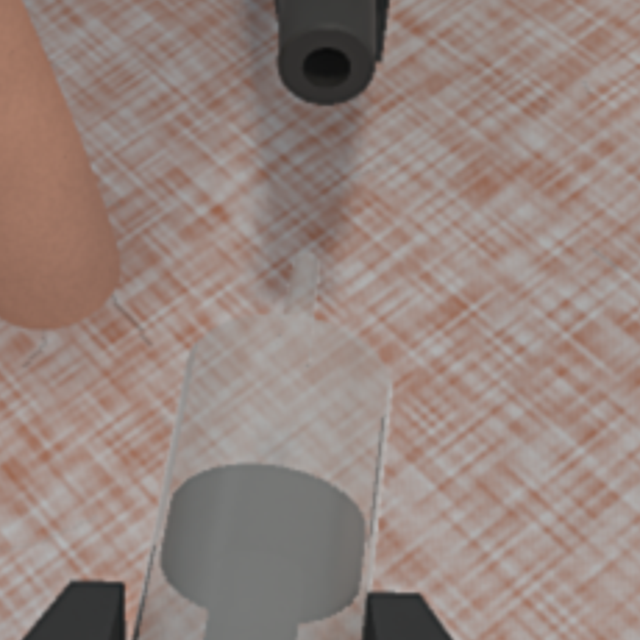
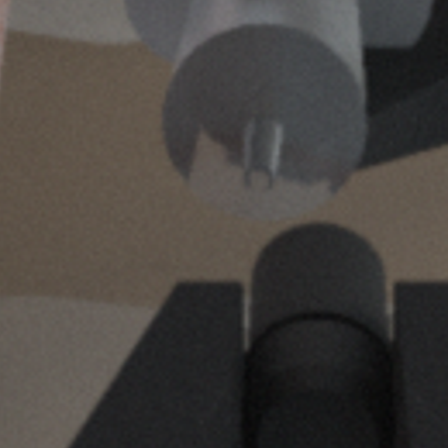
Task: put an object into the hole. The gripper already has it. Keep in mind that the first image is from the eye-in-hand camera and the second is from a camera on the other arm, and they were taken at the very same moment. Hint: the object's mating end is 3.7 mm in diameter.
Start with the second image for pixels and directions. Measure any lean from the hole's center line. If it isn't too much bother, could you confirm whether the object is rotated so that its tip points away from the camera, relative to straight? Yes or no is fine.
No
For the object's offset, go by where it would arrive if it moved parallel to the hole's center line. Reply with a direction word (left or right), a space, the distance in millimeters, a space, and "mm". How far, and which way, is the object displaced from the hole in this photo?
left 5.6 mm
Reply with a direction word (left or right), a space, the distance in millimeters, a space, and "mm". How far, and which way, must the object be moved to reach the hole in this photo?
right 5.6 mm
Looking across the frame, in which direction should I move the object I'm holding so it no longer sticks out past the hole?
To the right.
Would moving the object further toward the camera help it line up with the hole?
Yes
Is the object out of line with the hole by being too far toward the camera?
No
